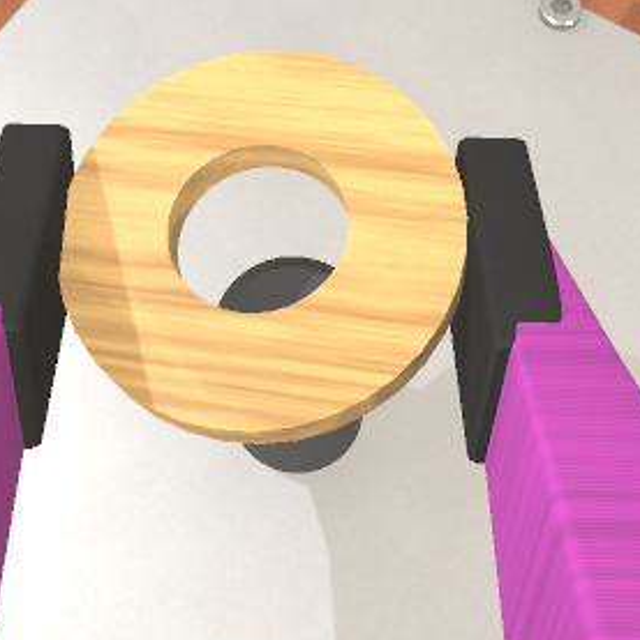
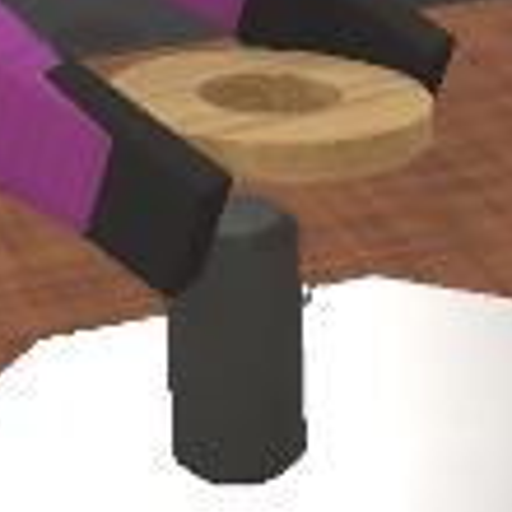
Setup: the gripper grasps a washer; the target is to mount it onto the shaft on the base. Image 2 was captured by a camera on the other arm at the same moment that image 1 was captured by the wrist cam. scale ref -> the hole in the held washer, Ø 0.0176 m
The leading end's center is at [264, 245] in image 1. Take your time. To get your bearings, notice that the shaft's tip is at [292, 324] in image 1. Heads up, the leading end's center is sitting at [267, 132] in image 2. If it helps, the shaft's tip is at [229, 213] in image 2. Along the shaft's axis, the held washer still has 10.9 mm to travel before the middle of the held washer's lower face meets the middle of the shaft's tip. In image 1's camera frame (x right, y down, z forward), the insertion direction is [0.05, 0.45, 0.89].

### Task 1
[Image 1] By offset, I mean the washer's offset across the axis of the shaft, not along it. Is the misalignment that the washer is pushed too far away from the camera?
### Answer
Yes
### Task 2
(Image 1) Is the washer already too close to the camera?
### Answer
No
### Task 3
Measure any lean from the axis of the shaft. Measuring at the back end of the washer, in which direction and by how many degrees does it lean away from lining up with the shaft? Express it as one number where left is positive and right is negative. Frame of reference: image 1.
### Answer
+6°
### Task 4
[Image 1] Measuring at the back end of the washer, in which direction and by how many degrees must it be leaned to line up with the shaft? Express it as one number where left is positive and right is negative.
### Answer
-6°
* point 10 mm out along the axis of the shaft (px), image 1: [290, 290]
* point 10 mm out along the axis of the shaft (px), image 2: [226, 138]
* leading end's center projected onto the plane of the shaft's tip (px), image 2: [270, 214]
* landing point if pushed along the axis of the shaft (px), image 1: [268, 285]
